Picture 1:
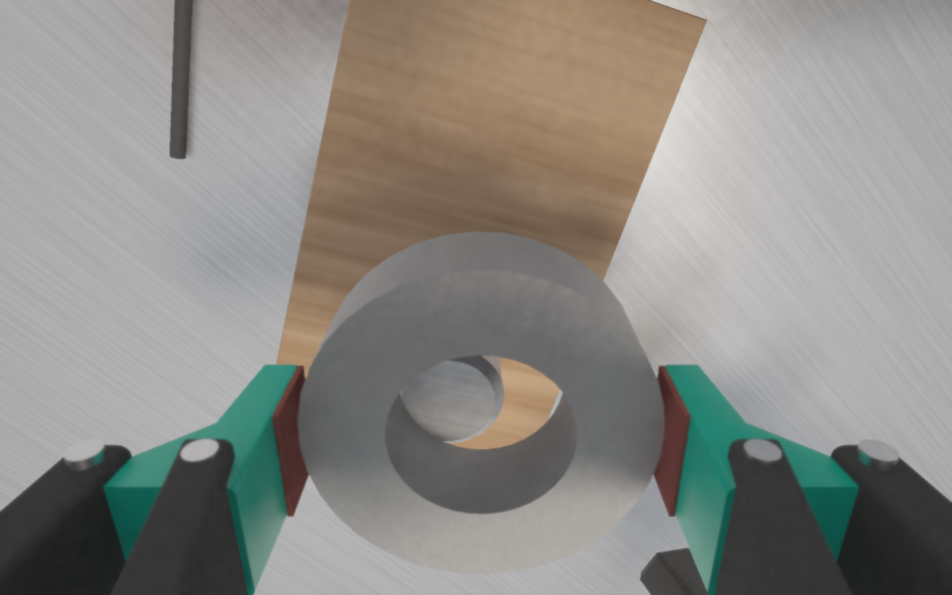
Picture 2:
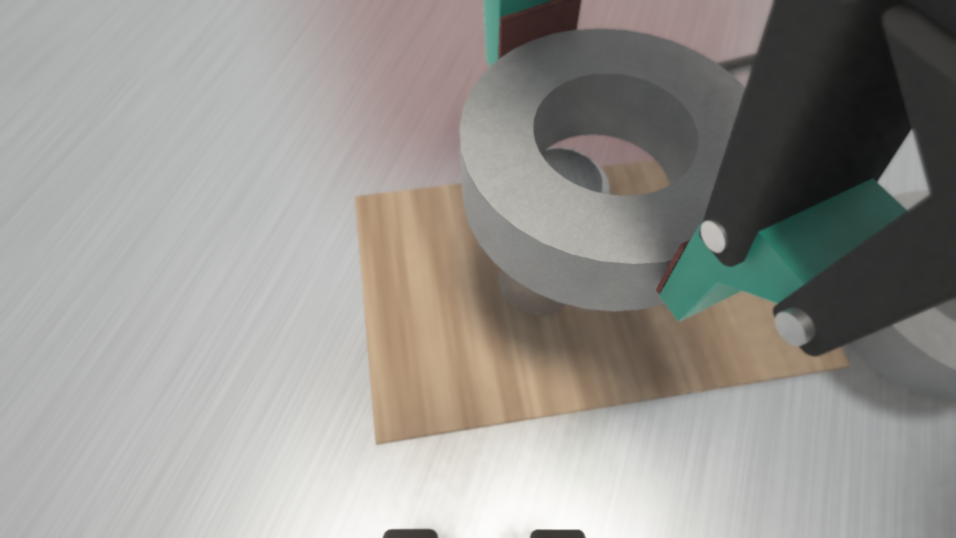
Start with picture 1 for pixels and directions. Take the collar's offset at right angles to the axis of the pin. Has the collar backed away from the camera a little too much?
No

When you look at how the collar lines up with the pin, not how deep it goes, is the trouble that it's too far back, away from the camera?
No

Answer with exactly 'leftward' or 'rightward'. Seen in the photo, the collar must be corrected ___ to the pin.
leftward

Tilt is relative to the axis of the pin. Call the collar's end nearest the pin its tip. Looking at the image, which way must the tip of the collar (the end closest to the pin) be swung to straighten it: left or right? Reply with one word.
left
